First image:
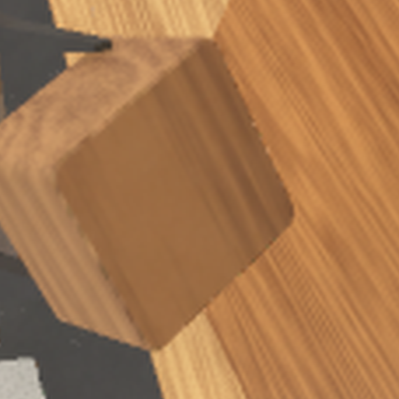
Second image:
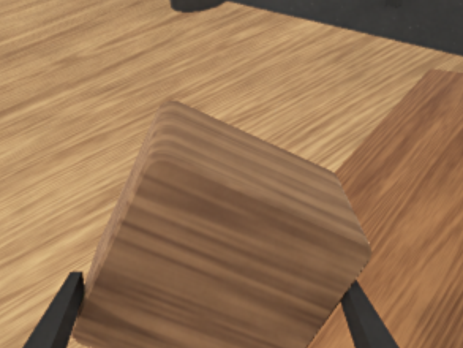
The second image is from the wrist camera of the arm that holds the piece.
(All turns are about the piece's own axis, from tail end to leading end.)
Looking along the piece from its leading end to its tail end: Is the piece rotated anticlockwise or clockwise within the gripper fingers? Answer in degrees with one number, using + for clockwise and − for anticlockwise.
-25

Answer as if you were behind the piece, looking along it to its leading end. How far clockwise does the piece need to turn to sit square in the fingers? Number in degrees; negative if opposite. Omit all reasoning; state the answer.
-25

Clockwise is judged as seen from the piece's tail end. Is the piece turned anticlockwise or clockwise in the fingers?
clockwise
